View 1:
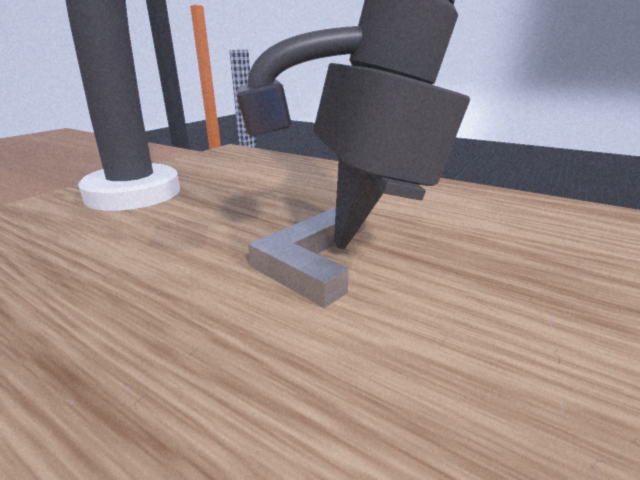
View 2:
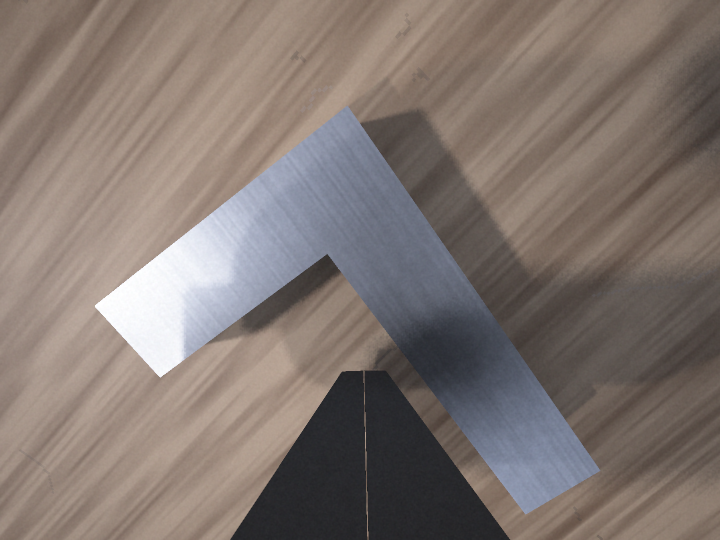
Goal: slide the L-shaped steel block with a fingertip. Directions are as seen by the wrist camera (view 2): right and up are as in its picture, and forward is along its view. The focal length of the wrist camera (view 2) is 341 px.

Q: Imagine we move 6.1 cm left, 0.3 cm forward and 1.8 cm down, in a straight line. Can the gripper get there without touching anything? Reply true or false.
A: true

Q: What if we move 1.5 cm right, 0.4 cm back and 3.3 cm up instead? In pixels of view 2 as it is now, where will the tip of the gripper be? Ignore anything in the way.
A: [425, 246]
